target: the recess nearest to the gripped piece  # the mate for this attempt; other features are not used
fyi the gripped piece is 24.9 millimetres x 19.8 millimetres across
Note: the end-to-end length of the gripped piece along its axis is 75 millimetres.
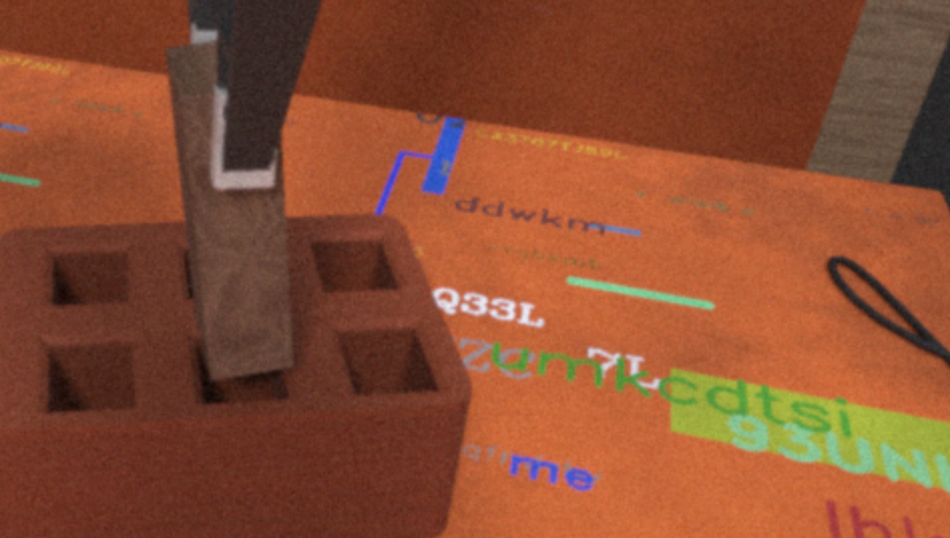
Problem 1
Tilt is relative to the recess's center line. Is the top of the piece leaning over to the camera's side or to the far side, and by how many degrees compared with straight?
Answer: To the camera's side, 2 degrees.

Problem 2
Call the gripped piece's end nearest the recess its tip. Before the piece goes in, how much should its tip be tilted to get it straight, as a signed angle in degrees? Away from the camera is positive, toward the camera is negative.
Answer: -2°

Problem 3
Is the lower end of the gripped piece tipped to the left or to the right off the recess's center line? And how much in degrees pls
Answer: 5 degrees right

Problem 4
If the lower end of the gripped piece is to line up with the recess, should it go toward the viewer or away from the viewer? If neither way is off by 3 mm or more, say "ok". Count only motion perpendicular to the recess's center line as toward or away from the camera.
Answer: ok

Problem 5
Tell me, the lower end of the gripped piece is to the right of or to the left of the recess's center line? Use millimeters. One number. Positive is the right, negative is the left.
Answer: 0.5

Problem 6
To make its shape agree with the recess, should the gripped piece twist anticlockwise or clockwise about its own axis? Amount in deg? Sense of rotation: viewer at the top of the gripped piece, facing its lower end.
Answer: 4 degrees clockwise

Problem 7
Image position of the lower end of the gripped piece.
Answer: (242,342)

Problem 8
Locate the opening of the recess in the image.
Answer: (240,362)

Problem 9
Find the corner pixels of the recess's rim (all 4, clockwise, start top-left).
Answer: (194,332), (274,328), (289,394), (203,398)

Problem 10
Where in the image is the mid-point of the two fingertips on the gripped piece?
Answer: (228,145)

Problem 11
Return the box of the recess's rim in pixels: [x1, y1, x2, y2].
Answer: [194, 328, 289, 398]

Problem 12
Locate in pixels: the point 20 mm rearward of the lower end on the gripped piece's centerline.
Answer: (237,277)

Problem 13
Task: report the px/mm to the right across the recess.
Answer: 4.0

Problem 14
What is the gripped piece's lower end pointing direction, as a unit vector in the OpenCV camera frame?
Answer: [0.08, 0.80, 0.60]

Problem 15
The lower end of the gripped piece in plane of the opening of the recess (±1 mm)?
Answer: no

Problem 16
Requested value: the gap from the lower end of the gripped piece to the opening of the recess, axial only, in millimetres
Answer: 6.4

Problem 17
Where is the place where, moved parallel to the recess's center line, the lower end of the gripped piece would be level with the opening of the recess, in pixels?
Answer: (242,362)

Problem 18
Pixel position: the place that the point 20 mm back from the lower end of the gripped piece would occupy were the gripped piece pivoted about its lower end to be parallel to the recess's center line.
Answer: (244,275)
